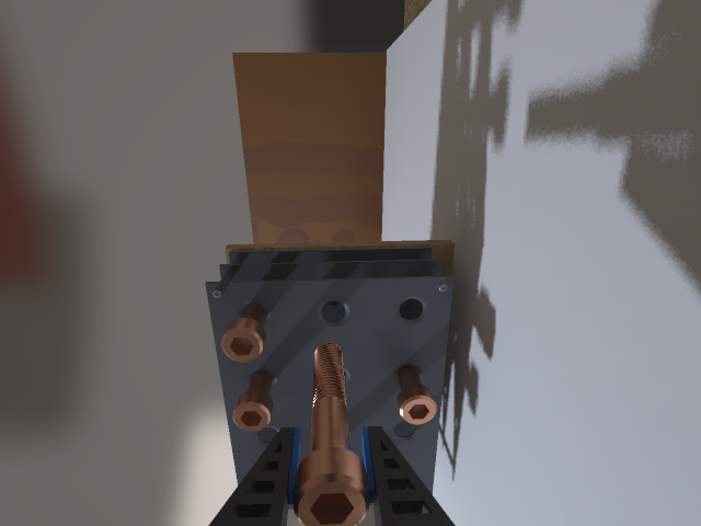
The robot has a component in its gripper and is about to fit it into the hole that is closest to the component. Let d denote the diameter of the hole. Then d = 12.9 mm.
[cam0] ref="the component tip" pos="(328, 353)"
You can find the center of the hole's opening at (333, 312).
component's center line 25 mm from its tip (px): (329, 387)
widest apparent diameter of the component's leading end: 27 px
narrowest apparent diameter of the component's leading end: 24 px
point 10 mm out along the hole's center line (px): (333, 322)
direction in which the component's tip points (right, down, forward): [-0.07, -0.27, 0.96]
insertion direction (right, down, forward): [-0.05, -0.36, 0.93]
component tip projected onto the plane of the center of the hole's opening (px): (329, 311)
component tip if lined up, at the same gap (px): (333, 355)

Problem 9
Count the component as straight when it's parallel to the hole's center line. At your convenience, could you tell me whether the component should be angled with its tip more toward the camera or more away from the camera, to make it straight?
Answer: Toward

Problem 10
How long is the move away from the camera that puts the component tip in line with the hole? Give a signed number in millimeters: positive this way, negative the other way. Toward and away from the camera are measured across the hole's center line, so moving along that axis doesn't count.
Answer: +1.0
